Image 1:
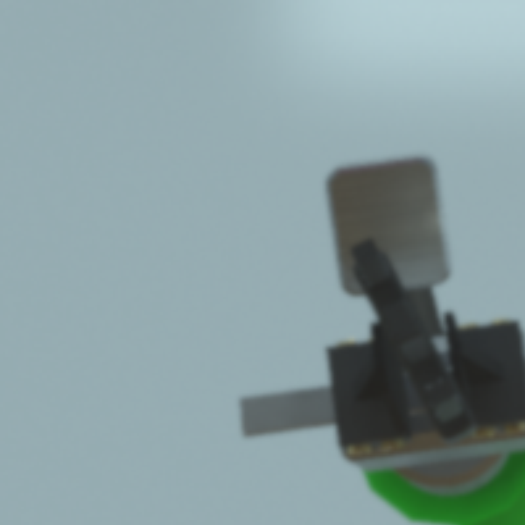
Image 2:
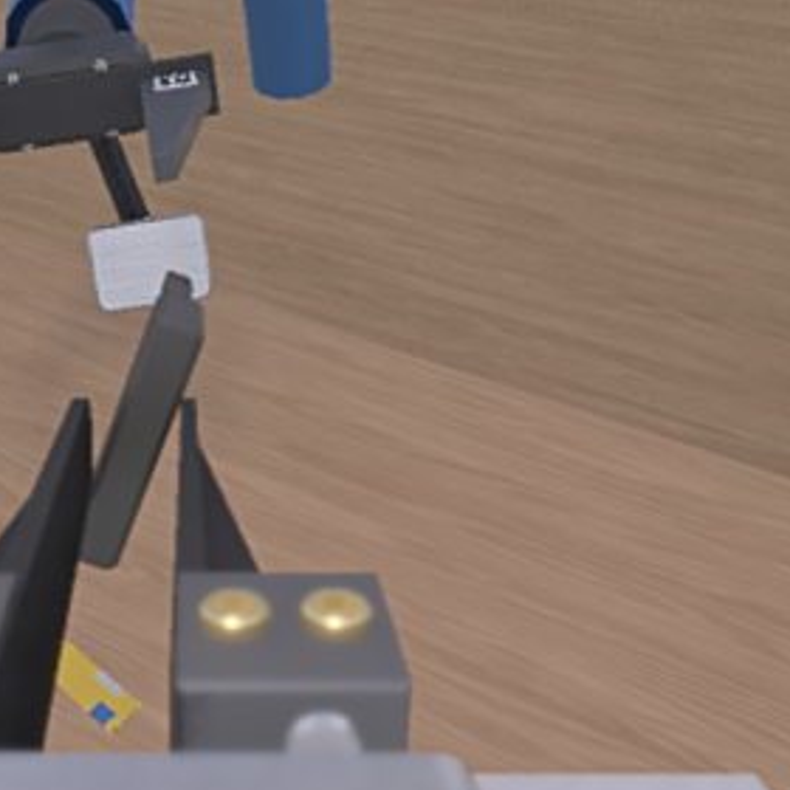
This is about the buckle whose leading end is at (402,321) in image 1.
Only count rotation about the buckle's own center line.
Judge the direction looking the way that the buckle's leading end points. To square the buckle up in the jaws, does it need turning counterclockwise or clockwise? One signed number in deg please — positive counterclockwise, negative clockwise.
20

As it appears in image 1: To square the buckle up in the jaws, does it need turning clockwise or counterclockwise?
clockwise
